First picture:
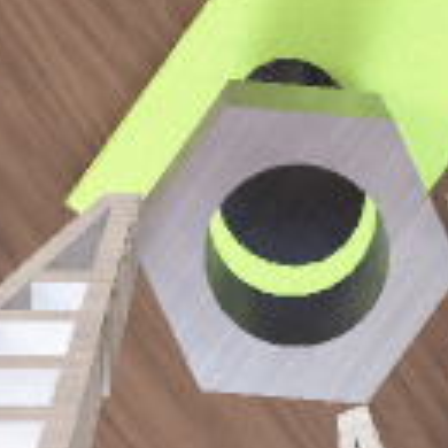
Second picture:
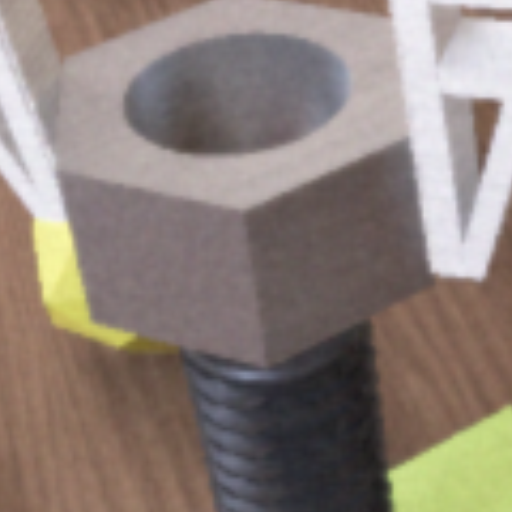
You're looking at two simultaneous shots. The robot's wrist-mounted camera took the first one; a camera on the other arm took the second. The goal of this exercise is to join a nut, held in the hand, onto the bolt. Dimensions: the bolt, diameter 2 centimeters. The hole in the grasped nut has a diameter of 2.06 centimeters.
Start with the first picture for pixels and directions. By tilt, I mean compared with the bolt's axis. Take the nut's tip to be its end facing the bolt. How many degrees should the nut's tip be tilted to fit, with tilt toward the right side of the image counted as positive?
2°
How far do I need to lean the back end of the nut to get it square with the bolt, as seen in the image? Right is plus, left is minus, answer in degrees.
-2°
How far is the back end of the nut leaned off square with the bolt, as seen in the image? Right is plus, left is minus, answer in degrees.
2°
